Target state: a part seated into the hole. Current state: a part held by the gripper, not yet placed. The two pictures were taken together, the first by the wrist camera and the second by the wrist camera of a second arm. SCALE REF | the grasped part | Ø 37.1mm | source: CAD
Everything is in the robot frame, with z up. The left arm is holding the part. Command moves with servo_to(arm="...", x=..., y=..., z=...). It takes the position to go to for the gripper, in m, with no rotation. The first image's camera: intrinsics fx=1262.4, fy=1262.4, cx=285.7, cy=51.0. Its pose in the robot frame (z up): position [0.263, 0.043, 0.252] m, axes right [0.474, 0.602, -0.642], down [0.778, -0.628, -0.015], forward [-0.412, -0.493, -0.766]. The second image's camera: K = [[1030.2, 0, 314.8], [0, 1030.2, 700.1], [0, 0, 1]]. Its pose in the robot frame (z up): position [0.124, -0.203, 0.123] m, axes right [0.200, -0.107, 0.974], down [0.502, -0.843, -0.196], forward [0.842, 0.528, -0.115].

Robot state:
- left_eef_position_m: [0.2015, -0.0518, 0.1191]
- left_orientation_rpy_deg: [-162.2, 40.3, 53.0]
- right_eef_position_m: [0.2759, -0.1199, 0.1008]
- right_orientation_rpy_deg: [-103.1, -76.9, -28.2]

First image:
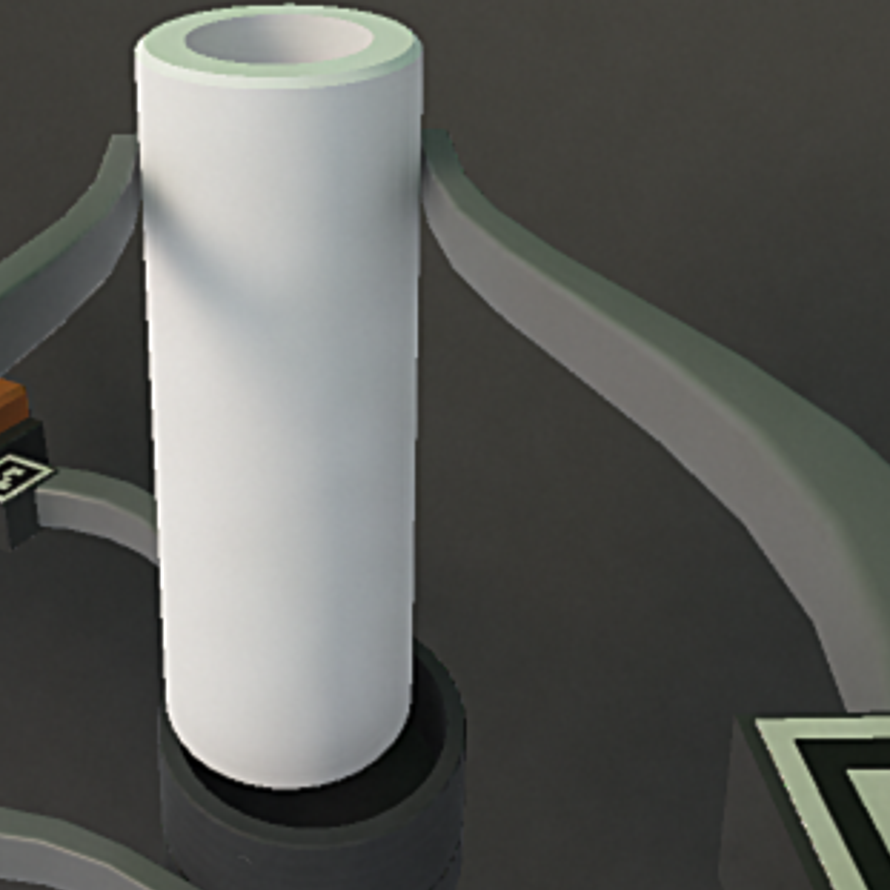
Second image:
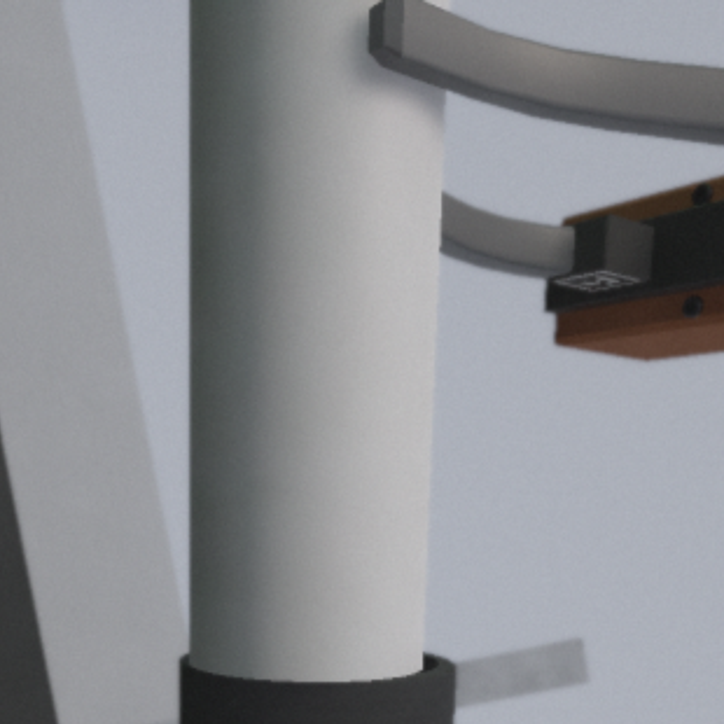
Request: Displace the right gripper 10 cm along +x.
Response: servo_to(arm="right", x=0.3759, y=-0.1199, z=0.1008)
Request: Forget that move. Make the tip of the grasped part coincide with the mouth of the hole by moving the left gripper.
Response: servo_to(arm="left", x=0.2062, y=-0.0484, z=0.1205)
